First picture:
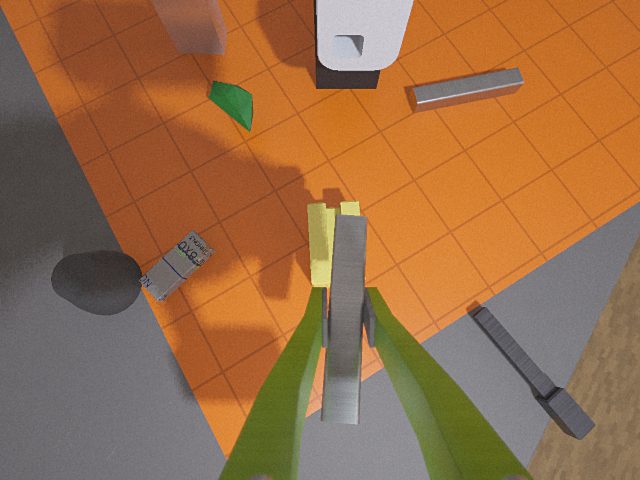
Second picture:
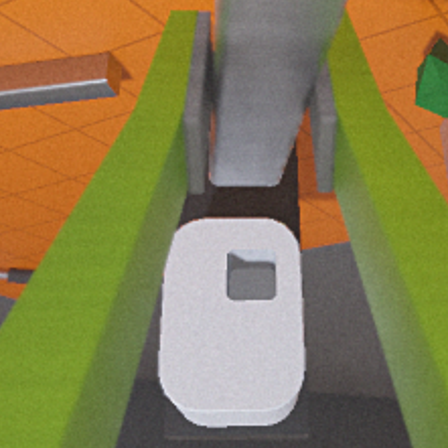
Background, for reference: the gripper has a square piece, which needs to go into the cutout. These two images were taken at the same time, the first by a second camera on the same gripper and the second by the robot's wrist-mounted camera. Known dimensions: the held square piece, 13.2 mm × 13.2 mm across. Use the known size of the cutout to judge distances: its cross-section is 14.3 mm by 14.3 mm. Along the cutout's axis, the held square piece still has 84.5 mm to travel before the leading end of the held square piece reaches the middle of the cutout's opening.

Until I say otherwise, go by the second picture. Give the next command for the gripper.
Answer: Swing the square piece's rear end 4 degrees to the left and 7 degrees toward the top of the picture, pivoting on its tip. Shift the square piece 0.7 mm toward the bottom of the picture. Then slide it straight in.
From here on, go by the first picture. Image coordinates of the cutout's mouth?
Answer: (347, 46)
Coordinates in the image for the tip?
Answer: (350, 221)
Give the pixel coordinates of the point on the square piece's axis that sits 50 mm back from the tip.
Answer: (343, 344)
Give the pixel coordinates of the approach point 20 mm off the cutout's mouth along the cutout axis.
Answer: (348, 84)
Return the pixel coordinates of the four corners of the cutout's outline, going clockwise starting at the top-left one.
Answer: (332, 35), (364, 35), (361, 57), (332, 57)
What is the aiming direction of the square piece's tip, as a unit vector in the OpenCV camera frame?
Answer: [0.08, -0.94, 0.32]
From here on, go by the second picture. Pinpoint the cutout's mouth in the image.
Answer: (251, 274)
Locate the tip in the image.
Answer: (245, 150)
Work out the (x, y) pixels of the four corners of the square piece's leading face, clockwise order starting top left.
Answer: (210, 116), (279, 117), (280, 186), (208, 185)
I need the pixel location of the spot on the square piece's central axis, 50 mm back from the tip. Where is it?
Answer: (266, 34)
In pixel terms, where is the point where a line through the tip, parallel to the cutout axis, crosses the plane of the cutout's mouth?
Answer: (251, 271)
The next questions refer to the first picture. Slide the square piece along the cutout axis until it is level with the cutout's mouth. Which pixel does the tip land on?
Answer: (347, 48)
